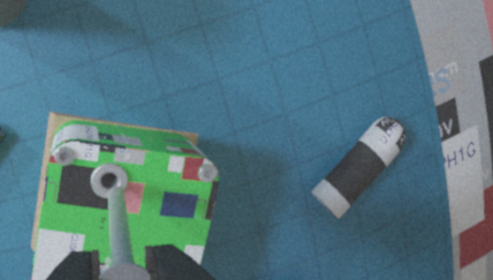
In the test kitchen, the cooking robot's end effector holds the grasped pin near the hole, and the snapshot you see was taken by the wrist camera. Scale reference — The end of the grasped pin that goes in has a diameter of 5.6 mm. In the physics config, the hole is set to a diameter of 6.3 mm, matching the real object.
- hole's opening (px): (109, 181)
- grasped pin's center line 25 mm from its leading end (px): (118, 213)
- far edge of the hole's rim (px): (111, 189)
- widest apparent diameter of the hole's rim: 18 px
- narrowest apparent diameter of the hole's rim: 17 px
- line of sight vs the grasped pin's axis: 20°
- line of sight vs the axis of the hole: 18°
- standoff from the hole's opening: 0.2 mm
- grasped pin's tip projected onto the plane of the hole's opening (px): (115, 185)
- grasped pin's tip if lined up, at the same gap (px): (109, 181)

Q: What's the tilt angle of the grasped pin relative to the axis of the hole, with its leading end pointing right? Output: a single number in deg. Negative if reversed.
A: 2

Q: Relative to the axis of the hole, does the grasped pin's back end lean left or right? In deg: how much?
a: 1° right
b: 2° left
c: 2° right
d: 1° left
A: b

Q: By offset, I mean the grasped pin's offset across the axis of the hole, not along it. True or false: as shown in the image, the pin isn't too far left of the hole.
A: True

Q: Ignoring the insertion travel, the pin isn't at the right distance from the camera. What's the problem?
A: It's too far from the camera.

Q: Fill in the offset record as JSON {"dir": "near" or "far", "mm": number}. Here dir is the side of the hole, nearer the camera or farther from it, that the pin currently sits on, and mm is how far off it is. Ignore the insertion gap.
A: {"dir": "far", "mm": 2.0}

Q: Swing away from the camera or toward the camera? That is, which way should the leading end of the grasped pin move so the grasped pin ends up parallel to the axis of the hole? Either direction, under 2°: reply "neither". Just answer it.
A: neither
